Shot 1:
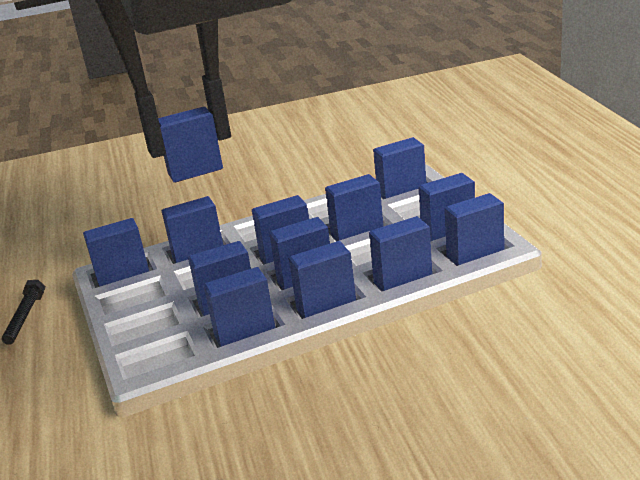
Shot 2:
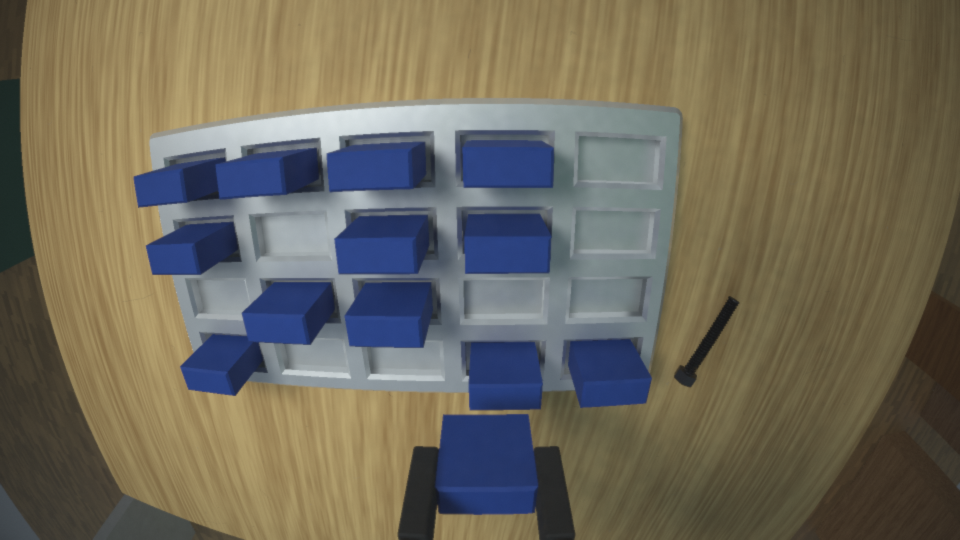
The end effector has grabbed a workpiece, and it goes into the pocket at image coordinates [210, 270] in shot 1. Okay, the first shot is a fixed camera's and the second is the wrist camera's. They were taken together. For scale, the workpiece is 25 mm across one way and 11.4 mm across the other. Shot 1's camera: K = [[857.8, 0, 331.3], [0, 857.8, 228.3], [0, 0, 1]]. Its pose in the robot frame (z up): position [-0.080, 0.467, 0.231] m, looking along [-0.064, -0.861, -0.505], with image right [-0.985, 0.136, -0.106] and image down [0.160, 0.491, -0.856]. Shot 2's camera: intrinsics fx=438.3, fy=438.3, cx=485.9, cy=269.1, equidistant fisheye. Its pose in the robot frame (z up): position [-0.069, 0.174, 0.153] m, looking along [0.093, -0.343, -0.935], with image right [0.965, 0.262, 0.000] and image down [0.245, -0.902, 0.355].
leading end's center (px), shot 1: (195, 172)
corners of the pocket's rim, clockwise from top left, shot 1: (177, 271), (234, 254), (244, 269), (186, 287)
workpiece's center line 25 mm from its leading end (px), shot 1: (185, 124)
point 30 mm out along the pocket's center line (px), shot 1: (199, 217)
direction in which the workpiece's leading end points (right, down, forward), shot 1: [0.12, 0.86, 0.49]
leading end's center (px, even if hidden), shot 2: (485, 426)
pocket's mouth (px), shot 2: (504, 301)
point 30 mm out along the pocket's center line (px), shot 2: (507, 344)
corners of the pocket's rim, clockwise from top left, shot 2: (463, 281), (545, 281), (543, 320), (464, 321)
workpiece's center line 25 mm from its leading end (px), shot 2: (486, 489)
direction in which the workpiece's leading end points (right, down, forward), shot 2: [-0.01, -0.37, 0.93]
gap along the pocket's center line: 42.1 mm
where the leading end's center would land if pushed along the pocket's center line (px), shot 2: (485, 353)
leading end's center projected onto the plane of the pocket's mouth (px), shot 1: (211, 246)

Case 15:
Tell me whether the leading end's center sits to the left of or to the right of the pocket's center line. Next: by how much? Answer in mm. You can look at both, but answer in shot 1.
right, 2.7 mm

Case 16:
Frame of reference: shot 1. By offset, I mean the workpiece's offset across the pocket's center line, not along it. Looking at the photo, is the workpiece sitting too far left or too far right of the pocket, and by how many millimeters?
Too far right, 2.7 mm

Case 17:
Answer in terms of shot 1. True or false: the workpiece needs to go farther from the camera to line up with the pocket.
False

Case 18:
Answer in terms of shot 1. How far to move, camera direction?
22.8 mm toward the camera.

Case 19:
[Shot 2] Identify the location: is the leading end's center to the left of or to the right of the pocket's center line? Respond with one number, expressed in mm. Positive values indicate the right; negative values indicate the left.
-7.4

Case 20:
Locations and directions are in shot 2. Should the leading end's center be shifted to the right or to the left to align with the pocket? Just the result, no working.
right
